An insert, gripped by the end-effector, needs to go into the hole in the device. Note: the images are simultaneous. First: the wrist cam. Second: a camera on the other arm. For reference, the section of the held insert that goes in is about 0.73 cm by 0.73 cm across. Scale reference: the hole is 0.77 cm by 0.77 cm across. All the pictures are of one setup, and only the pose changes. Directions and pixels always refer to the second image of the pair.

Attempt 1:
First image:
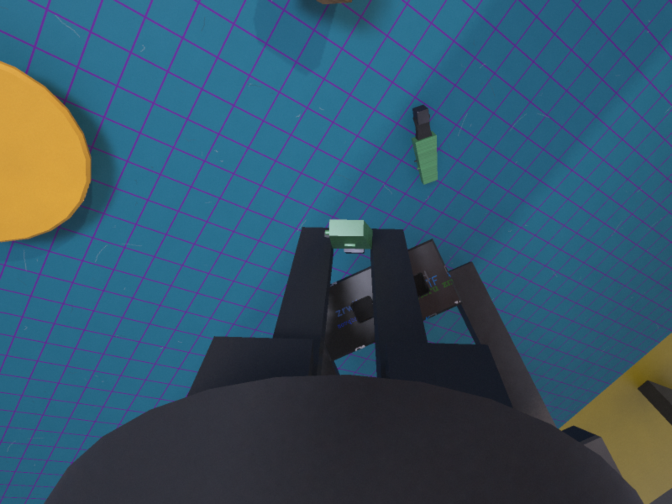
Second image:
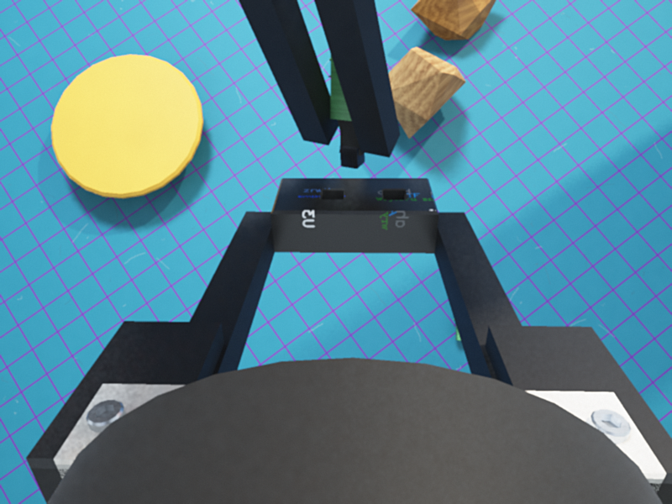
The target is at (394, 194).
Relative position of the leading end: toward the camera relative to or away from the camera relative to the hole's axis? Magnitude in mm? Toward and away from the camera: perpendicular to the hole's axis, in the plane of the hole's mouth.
away, 23 mm
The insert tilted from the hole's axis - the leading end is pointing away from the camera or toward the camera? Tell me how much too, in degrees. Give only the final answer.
away, 1°
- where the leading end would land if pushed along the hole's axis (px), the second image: (352, 166)
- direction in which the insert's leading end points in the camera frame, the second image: [0.06, 0.83, 0.56]
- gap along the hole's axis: 1 mm

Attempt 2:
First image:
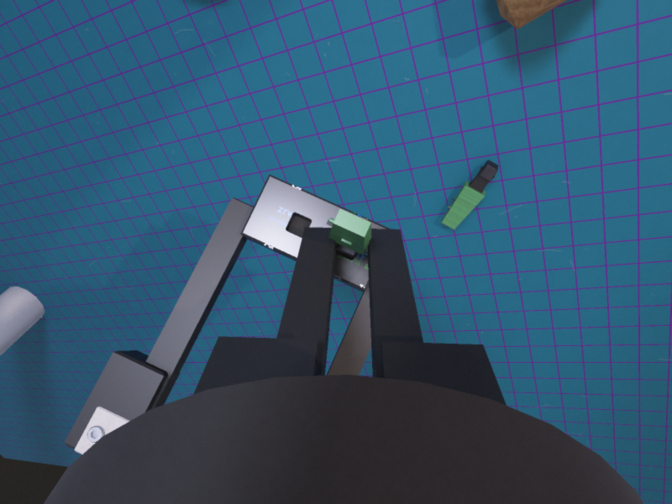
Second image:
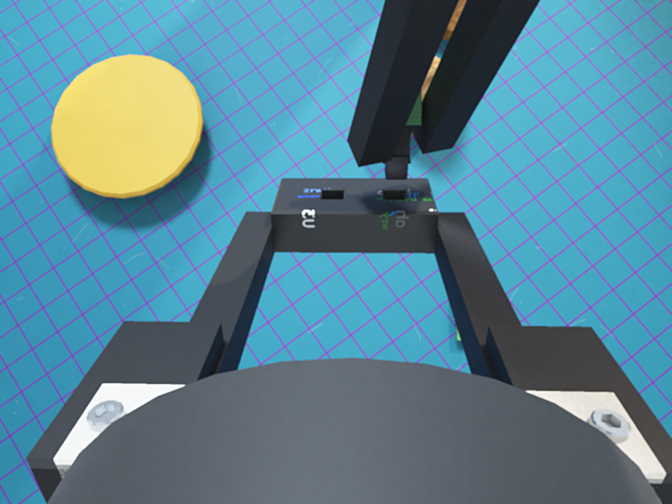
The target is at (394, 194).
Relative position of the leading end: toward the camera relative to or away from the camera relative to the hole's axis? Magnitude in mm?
0 mm
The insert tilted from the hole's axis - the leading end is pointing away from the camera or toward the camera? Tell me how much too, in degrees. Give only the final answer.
0°
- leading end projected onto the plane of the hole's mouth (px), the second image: (394, 194)
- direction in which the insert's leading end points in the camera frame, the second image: [0.02, 0.83, 0.55]
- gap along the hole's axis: 7 mm

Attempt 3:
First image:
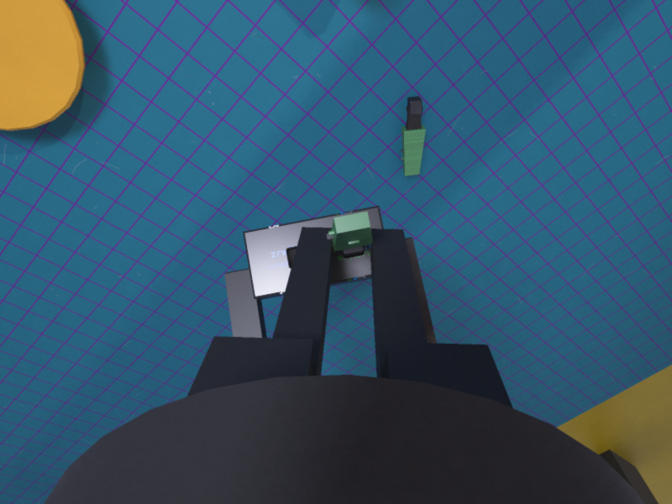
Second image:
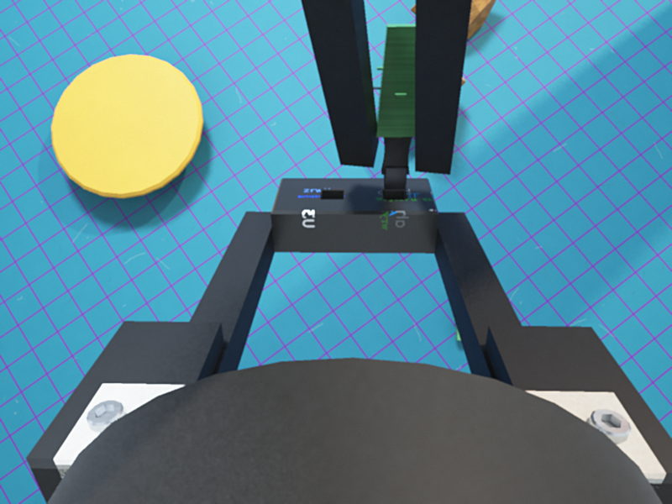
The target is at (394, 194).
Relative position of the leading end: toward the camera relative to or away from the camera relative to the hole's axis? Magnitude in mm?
0 mm
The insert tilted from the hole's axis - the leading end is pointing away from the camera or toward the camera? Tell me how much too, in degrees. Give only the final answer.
0°
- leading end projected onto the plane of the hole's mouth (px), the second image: (393, 194)
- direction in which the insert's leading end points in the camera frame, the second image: [0.02, 0.83, 0.56]
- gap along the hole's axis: 3 mm
